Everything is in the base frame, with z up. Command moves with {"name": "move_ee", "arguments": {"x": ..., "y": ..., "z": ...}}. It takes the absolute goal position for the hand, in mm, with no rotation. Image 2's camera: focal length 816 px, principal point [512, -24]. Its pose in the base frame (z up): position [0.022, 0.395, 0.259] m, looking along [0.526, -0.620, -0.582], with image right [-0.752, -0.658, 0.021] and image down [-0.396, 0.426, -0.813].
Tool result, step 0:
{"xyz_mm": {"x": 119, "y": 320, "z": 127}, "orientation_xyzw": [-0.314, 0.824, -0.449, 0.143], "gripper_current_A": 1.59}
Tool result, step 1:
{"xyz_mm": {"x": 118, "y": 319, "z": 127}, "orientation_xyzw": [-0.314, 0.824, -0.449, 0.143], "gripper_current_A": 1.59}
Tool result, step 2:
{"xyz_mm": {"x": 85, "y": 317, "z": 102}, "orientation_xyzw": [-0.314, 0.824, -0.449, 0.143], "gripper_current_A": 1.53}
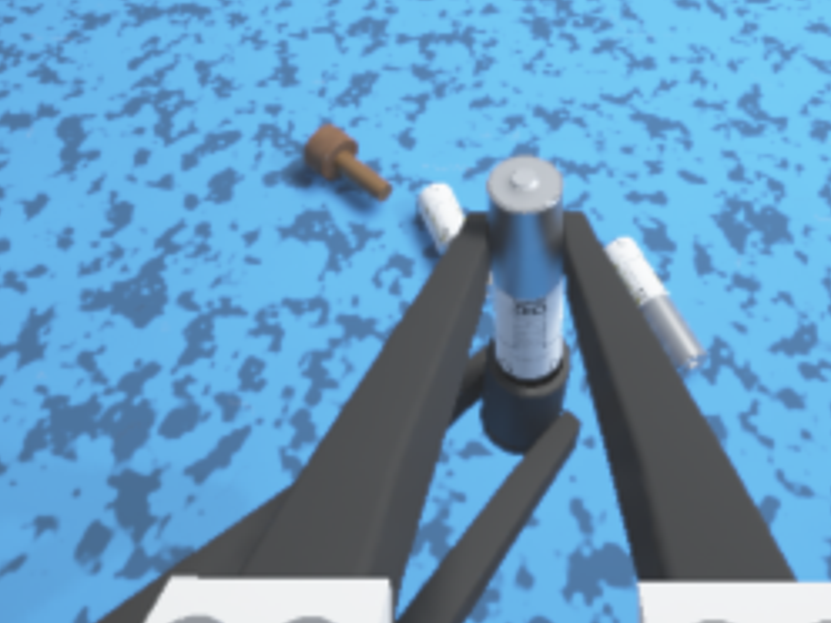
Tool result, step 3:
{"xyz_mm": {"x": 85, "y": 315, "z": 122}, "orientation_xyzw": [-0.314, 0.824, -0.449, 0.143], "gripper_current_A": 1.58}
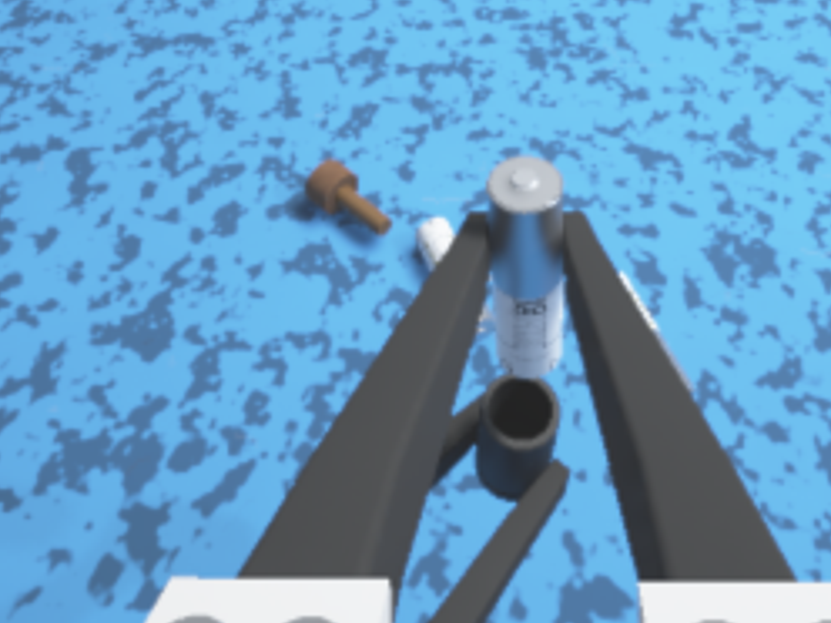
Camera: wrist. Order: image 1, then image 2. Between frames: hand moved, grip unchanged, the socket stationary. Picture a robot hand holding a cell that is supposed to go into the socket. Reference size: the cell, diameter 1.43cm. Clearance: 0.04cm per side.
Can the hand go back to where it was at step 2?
{"name": "move_ee", "arguments": {"x": 85, "y": 317, "z": 102}}
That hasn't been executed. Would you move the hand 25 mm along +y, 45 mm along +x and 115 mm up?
{"name": "move_ee", "arguments": {"x": 130, "y": 340, "z": 237}}
